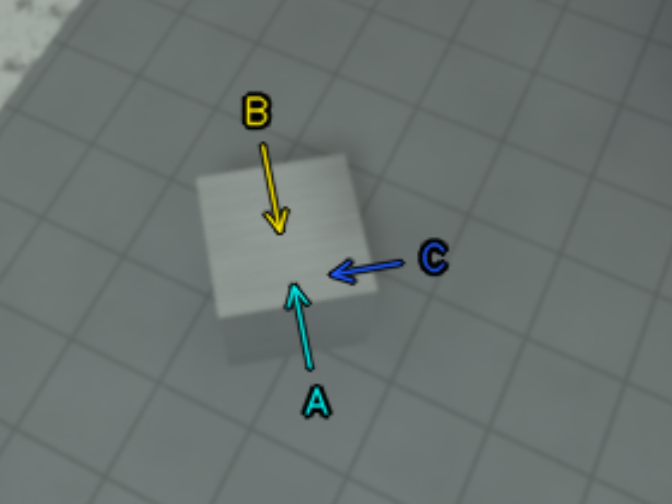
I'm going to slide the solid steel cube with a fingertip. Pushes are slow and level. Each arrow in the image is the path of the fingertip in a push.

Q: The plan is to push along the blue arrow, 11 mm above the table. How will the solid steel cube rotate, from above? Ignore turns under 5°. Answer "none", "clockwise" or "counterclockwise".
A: none
